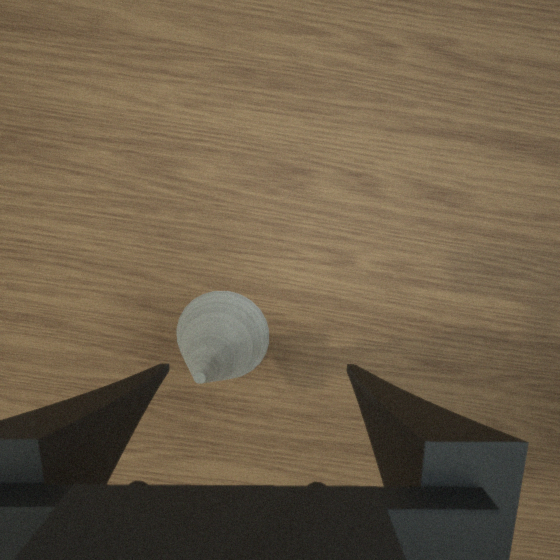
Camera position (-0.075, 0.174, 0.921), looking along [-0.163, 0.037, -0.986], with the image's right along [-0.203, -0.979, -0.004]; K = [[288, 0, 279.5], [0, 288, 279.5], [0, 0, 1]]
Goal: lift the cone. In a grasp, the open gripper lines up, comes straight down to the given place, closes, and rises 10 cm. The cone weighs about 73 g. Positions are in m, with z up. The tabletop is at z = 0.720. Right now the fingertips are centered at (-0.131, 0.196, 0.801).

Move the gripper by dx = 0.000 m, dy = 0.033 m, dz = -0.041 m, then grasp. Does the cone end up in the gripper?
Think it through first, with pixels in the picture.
Open fingertips: (142, 344) and (276, 345)
Their height above the table: 0.040 m
Way in: clear.
The fingers overlap it by 0.012 m from their tips.
They meet a corner or a slope.
That's too steep for friction to hold.
Answer: No.
